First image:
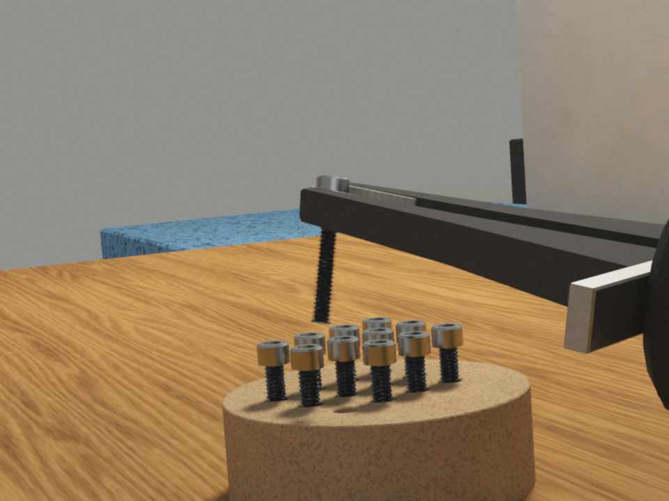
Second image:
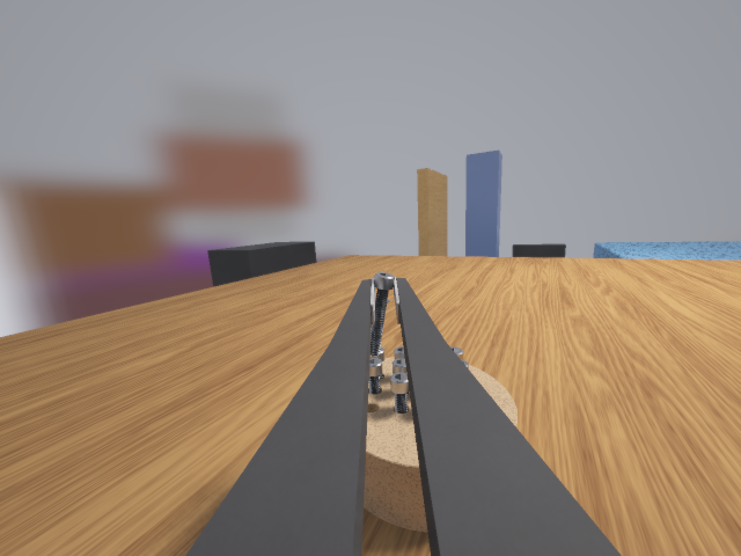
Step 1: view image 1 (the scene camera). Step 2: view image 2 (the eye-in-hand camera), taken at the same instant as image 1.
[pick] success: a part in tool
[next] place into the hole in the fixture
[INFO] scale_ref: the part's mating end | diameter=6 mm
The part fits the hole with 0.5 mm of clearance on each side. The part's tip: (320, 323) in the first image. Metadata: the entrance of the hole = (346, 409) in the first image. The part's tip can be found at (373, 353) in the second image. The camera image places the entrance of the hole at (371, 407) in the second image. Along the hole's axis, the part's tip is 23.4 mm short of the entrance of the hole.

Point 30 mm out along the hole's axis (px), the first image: (338, 302)
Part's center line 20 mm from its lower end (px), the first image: (326, 251)
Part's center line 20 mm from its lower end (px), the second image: (378, 316)
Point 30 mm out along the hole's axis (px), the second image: (367, 349)
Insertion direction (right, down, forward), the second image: [0.05, 0.98, 0.19]
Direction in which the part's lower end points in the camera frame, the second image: [-0.13, 0.96, 0.25]
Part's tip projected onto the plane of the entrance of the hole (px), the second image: (375, 396)
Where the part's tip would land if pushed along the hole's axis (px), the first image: (326, 405)

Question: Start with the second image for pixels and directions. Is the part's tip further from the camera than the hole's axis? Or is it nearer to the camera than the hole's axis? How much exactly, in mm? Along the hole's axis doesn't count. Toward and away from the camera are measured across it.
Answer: 8.6 mm further

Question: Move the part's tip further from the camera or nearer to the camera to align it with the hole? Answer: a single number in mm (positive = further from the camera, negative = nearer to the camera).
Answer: -8.6

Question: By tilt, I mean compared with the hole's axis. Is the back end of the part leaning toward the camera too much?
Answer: Yes

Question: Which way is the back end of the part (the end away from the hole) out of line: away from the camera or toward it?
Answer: Toward it

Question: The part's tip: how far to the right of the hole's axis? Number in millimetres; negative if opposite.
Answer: 2.5

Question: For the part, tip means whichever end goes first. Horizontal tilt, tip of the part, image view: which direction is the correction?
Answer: Right

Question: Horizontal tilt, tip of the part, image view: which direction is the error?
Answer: Left
